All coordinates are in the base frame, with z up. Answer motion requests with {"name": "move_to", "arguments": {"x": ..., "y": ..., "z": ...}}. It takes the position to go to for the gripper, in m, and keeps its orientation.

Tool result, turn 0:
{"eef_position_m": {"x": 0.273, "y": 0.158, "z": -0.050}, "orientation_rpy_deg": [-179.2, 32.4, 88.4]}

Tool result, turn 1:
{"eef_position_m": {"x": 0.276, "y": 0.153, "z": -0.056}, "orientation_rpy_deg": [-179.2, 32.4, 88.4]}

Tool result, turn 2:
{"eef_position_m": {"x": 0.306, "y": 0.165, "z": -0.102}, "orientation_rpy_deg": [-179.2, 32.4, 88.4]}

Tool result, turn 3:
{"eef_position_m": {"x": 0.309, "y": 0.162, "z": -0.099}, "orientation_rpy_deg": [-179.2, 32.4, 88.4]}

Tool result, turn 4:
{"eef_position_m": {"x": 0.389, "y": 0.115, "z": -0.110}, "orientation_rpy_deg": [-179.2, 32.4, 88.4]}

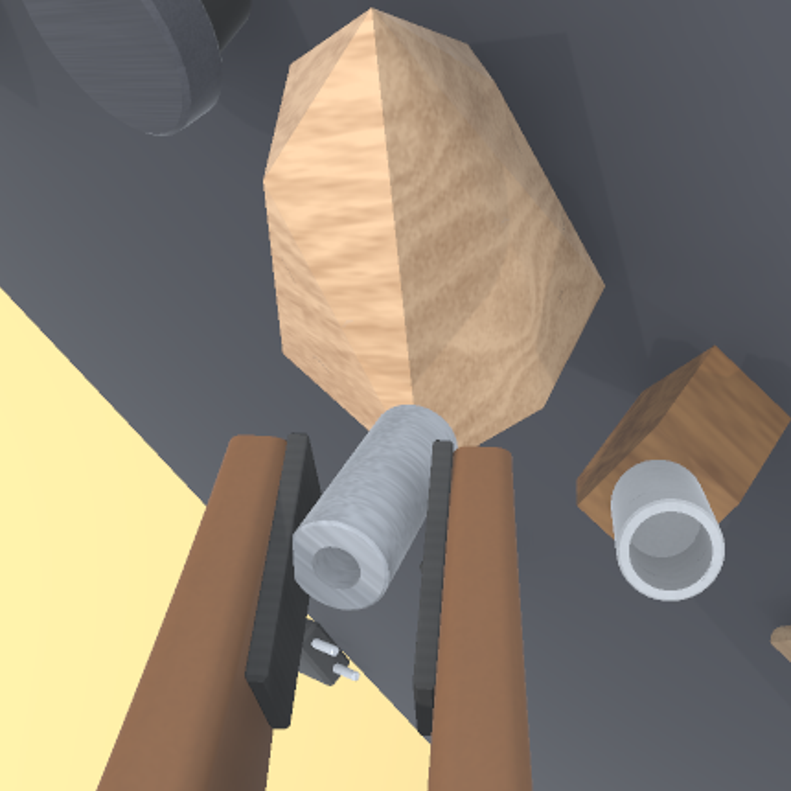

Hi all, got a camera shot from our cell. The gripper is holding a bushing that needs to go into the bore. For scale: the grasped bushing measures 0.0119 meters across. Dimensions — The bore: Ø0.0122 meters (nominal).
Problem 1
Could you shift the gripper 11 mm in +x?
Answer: {"name": "move_to", "arguments": {"x": 0.400, "y": 0.115, "z": -0.110}}
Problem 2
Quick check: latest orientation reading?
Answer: [-179.2, 32.4, 88.4]
